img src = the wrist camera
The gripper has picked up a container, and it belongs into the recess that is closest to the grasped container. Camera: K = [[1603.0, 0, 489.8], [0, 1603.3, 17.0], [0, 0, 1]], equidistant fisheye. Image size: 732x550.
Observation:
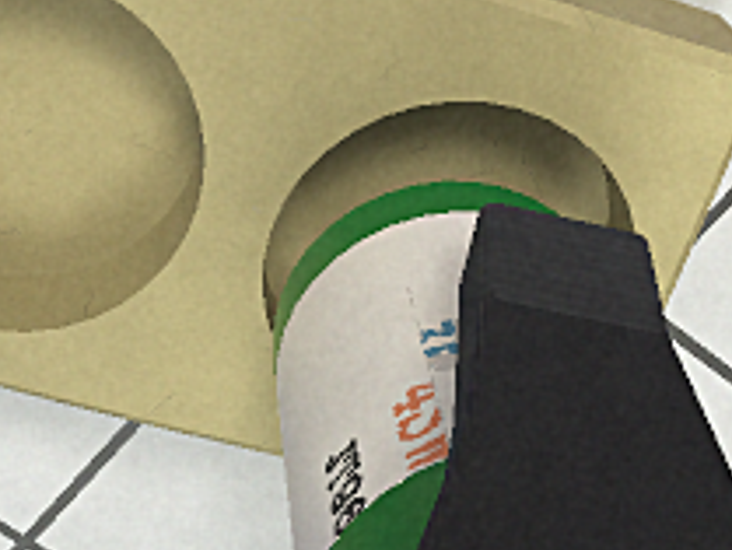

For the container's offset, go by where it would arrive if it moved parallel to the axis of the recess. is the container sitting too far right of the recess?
no
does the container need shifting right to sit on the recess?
yes
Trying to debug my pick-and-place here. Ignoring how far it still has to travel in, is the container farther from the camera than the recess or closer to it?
Farther
